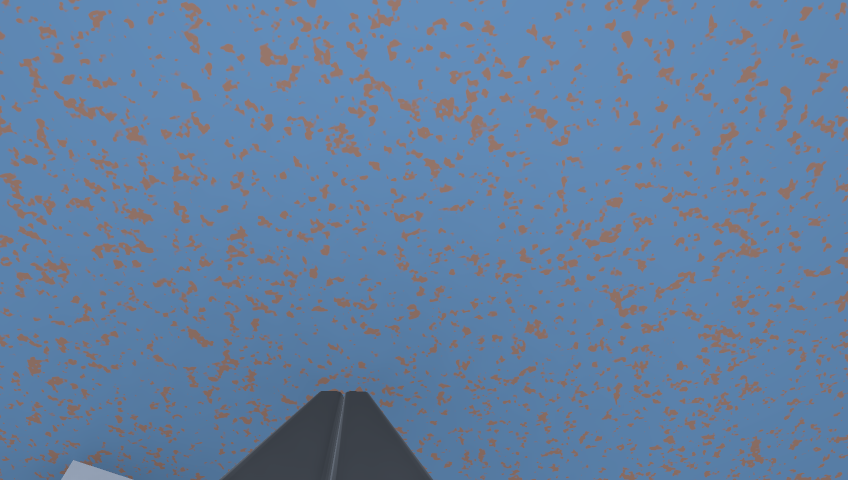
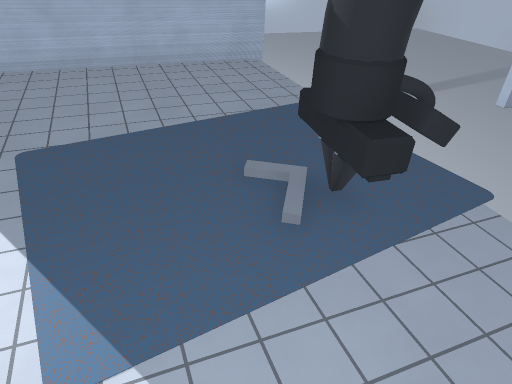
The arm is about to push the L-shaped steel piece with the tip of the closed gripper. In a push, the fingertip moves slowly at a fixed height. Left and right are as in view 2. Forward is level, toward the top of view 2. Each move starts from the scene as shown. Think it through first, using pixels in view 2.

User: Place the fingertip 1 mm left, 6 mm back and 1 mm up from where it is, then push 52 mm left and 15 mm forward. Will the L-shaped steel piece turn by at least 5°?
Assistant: Center of mass: (285, 183)
Path: (335, 192) to (283, 182)
The line of the push goes through the center of mass.
That leaves almost no lever to turn it.
Answer: No.

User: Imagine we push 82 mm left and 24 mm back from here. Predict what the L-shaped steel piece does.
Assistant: Center of mass: (285, 183)
Path: (335, 189) to (255, 200)
Looking along the push, its line passes 23 mm left of the center of mass.
Pushing on the left turns it clockwise.
Answer: It slides, and turns clockwise by about 45° (seen from above).

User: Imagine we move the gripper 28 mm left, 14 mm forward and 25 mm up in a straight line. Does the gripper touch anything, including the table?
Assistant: Path of the gripper's tip: (335, 189) to (309, 160)
Height above the table: 6 mm to 31 mm
Nothing is in the way.
Answer: No.

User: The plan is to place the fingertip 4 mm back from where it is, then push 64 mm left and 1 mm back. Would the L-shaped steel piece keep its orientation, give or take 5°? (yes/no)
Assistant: Center of mass: (285, 183)
Path: (336, 191) to (273, 190)
Looking along the push, its line passes 14 mm left of the center of mass.
Pushing on the left turns it clockwise.
Answer: no

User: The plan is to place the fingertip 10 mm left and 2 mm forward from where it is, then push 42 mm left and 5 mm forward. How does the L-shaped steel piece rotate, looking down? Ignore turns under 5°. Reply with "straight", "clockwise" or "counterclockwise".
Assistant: Center of mass: (285, 183)
Path: (324, 187) to (283, 183)
Looking along the push, its line passes 1 mm left of the center of mass.
That leaves almost no lever to turn it.
Answer: straight

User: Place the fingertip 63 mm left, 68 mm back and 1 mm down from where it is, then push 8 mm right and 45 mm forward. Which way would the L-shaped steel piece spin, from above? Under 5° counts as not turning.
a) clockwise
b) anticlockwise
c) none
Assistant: Center of mass: (285, 183)
Path: (276, 230) to (282, 201)
Looking along the push, its line passes 1 mm right of the center of mass.
That leaves almost no lever to turn it.
Answer: c
